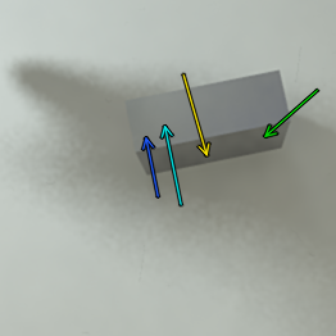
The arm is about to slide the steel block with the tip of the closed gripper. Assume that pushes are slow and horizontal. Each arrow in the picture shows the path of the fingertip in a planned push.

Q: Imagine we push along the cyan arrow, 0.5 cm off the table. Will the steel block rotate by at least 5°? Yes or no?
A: Yes
